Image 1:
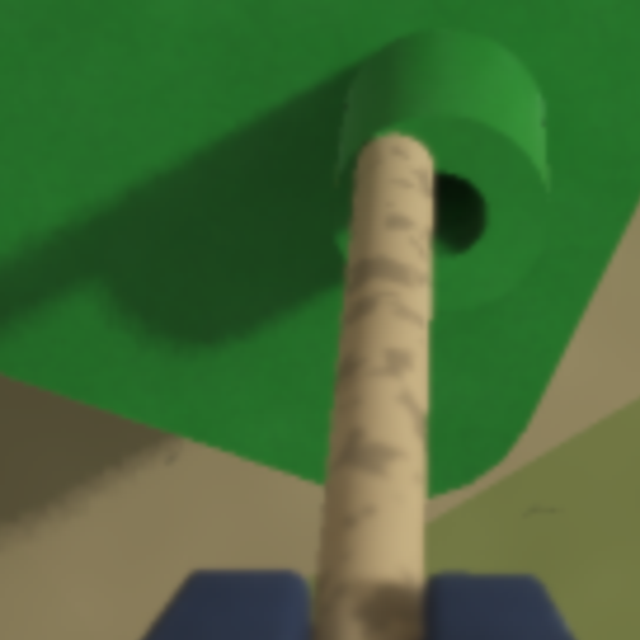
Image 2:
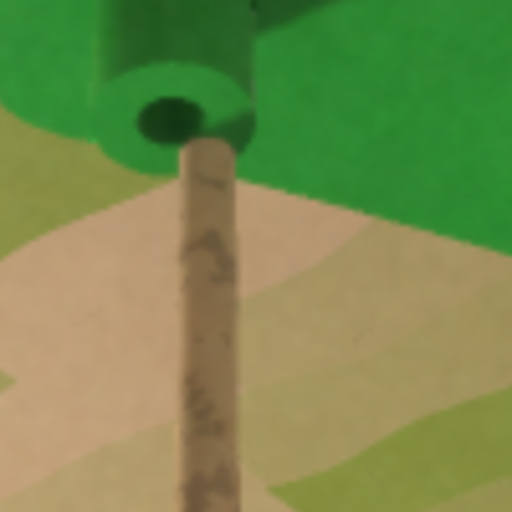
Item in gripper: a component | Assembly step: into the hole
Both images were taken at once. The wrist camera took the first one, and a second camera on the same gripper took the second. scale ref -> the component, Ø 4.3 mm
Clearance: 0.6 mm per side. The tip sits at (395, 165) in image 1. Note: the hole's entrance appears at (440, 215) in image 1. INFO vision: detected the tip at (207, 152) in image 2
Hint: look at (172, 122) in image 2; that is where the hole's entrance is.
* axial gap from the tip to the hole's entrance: 0.2 mm
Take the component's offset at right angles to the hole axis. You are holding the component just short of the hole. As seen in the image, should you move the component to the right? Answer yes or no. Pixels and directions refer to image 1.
Yes
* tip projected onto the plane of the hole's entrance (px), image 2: (207, 150)
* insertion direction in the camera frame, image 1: [0.00, -0.47, 0.88]
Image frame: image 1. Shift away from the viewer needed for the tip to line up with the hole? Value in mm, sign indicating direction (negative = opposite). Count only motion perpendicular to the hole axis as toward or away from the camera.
3.1
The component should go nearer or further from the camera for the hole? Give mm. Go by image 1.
Further, 3.1 mm.
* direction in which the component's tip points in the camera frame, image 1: [-0.01, -0.47, 0.88]
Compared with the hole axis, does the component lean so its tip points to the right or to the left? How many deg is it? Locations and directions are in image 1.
0°
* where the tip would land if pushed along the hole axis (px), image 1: (395, 164)
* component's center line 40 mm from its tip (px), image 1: (369, 577)
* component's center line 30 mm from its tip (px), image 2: (207, 479)
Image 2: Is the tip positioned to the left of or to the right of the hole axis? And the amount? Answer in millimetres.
right, 2.7 mm
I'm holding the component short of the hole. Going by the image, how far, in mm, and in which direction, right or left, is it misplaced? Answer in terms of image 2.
2.7 mm, right
